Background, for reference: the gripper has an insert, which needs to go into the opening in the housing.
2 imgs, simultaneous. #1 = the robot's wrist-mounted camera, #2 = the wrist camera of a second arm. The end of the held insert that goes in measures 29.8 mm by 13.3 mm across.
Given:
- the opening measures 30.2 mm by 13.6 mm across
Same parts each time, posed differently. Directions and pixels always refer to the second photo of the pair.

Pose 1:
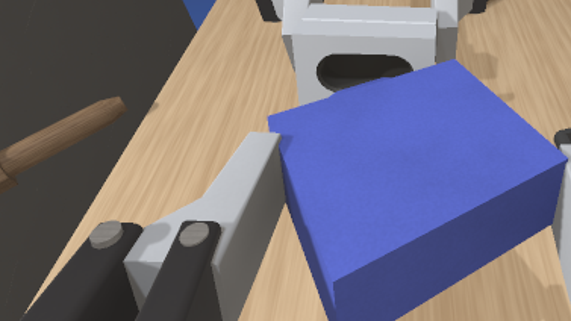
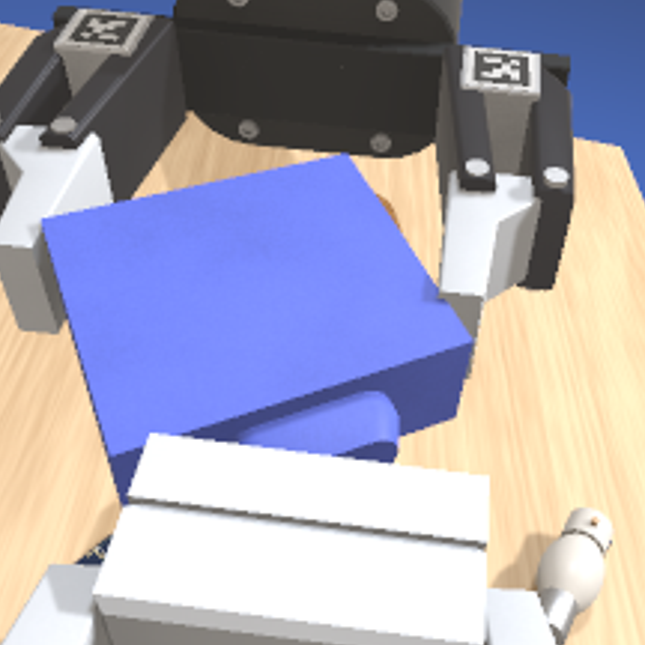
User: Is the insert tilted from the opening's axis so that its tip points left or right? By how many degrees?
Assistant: 31° right

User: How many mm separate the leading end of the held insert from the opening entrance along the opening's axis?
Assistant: 7.9 mm

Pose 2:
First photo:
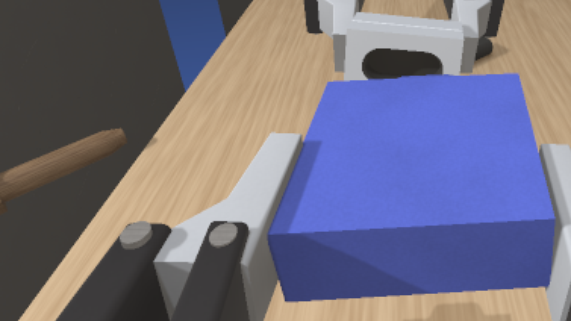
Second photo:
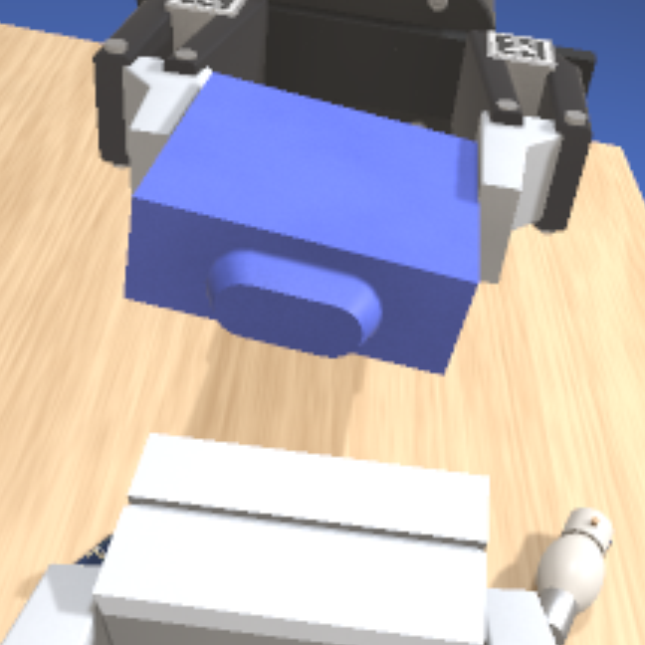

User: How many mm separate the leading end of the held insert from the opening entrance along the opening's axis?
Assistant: 29.5 mm

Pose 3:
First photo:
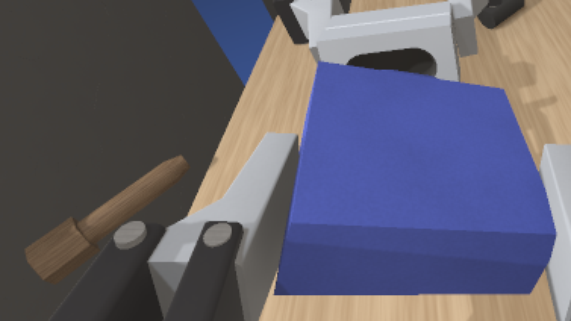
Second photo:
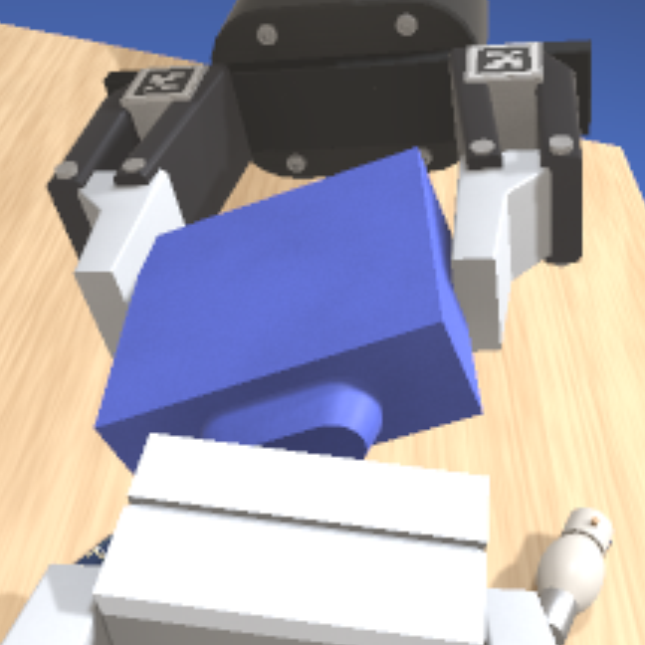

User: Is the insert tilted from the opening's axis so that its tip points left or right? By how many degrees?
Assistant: 7° right

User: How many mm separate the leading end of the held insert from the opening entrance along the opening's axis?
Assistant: 8.5 mm
